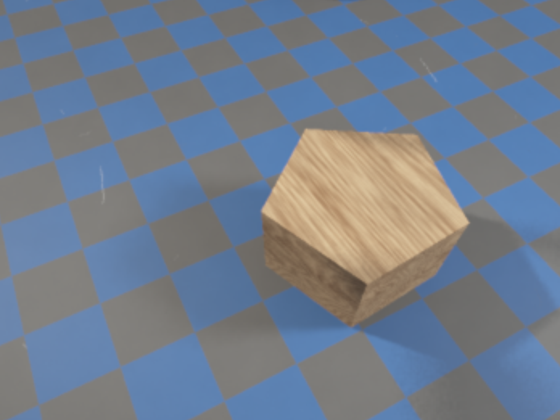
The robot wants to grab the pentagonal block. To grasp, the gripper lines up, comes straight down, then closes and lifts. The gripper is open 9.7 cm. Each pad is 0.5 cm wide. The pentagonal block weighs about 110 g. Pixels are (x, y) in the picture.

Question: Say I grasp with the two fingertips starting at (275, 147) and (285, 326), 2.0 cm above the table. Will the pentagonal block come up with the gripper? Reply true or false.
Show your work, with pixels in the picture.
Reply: Way in: clear.
The fingers overlap it by 2.2 cm from their tips.
They meet a corner or a slope.
That's too steep for friction to hold.
Answer: false
